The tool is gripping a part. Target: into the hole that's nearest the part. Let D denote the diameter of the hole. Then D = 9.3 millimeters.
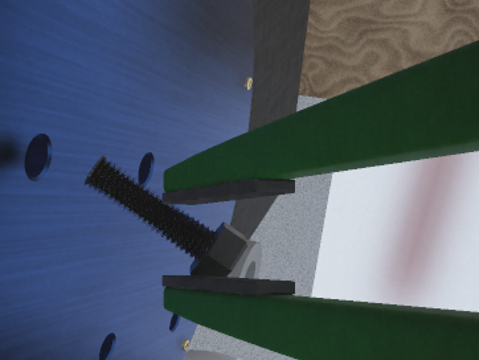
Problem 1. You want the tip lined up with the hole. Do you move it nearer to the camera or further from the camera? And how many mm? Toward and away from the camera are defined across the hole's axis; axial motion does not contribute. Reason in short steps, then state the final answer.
Tip at (93, 169), hole at (38, 157)
Gap along the axis ≈ 11.3 mm
Pushed straight in, it lands at (50, 159)
Its miss has a component of 12.3 px further from the camera
Scale that way ≈ 2.38 px/mm
Offset = 12.3 / 2.38 = 5.2 mm
Answer: nearer, 5.2 mm
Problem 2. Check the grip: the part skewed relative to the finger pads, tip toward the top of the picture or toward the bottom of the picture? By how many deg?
up, 35°
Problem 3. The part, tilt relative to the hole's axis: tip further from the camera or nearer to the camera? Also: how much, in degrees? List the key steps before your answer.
If it were straight, the part would be seen about 62° from end-on
It's seen about 85° from end-on
Its back end leans 85 - 62 = 23° further from the camera, so its tip points nearer to the camera
Answer: nearer, 23°
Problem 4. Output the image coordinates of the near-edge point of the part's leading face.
(90, 171)
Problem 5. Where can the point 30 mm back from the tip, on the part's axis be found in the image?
(206, 246)
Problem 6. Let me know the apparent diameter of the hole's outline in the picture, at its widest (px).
42 px
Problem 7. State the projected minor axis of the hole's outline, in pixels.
23 px
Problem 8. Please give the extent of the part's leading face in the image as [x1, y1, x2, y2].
[83, 155, 103, 184]
